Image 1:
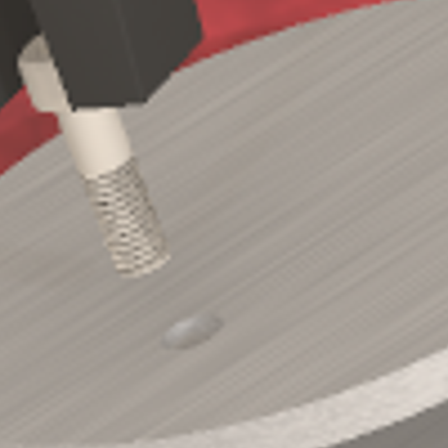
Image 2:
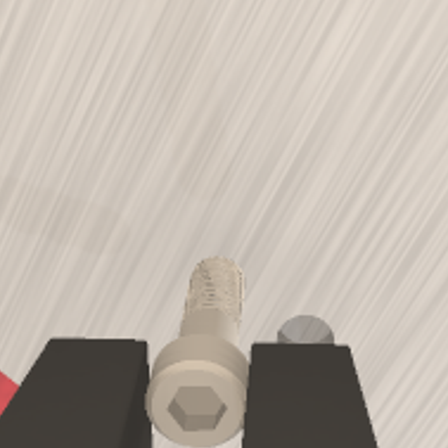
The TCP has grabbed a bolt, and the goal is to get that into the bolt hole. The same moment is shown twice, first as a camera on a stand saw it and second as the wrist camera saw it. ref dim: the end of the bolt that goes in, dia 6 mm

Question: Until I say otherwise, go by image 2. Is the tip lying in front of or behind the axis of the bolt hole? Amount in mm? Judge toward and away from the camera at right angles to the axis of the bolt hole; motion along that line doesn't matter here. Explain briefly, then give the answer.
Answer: Image 2: tip at (218, 280), bolt hole at (305, 340)
Image 1: tip at (144, 262), bolt hole at (192, 332)
Let g be the gap along the axis, d the offset away from image 2's camera, and s the offset to the right in image 2
s ≈ -10.2 mm
In image 2 it looks -6.4 mm out along the axis: 0.49 g + 0.87 d + 0.07 s = -6.4
In image 1 it looks 8.4 mm out along the axis: 0.9 g - 0.32 d - 0.29 s = 8.4
Solving: g = 3.1 mm, d = -8.3 mm
Answer: in front, 8.3 mm

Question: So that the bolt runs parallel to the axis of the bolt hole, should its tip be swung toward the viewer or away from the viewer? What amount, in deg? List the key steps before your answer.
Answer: If it were straight, the bolt would be seen about 27° from end-on
It's seen about 27° from end-on
Its back end leans 27 - 27 = 0°
Answer: 0°

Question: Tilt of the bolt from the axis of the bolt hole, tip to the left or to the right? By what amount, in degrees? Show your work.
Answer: Tip at (218, 280)
20 mm back along its center line: (202, 375)
If it were straight, that would be at (202, 375)
The difference has a component of 0.0 px to the left
At about 10.8 px/mm, that's 0.0 / 10.8 = 0.0 mm
Its back end leans asin(0.0 / 20) = 0° that way
Answer: 0°
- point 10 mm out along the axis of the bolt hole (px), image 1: (159, 246)
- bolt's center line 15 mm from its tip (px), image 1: (95, 135)
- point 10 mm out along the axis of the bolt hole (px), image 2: (304, 386)
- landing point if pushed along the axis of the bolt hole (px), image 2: (220, 267)
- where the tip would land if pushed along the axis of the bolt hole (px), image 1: (154, 288)

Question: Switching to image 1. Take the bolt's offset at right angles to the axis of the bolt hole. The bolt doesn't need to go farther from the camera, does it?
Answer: No, it doesn't.

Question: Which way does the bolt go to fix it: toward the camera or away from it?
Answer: Toward the camera, 13.0 mm.
